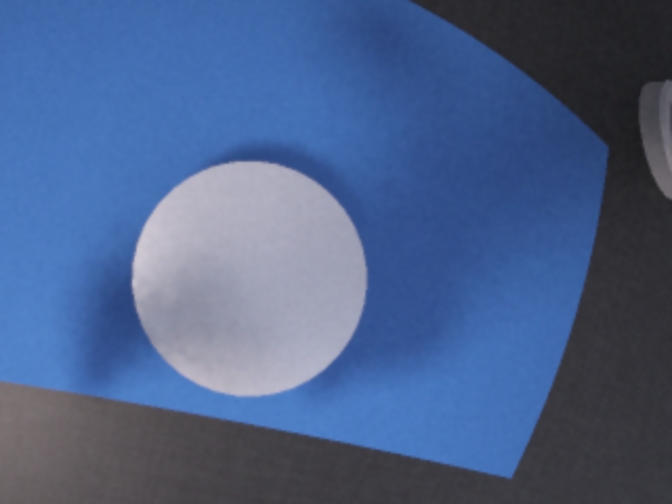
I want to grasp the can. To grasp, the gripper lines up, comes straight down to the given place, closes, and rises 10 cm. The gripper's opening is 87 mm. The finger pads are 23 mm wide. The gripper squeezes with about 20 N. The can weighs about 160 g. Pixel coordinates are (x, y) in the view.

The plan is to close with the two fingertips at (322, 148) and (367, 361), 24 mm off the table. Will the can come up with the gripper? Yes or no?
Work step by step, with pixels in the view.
Way in: clear.
The fingers overlap it by 11 mm from their tips.
They meet a corner or a slope.
That's too steep for friction to hold.
Answer: No
